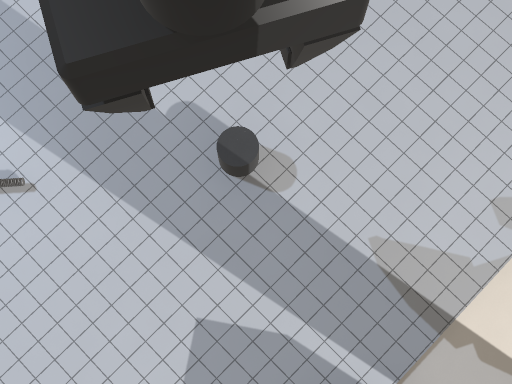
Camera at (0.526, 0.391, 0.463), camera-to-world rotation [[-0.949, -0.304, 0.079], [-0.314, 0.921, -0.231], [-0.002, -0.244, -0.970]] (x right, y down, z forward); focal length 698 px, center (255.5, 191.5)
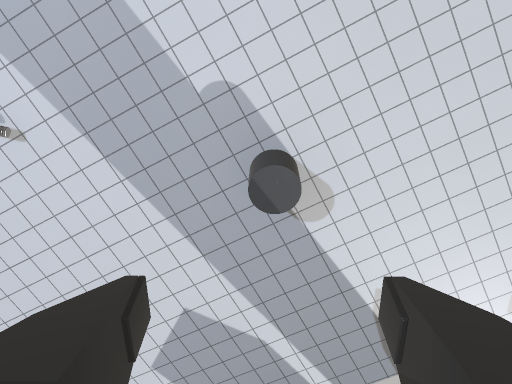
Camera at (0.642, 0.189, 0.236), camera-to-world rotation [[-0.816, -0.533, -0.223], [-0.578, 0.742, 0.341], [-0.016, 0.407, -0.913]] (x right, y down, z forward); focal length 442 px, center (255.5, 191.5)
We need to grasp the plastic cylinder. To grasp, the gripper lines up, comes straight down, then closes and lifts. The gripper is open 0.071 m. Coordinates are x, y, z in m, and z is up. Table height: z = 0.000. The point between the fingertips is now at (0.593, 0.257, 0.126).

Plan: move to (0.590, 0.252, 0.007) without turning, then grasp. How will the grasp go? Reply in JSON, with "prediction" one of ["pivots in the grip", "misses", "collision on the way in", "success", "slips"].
{"prediction": "success"}

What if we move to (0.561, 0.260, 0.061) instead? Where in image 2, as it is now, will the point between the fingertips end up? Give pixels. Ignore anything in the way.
(316, 245)

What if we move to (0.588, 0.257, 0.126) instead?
(275, 303)

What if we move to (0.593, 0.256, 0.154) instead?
(266, 367)
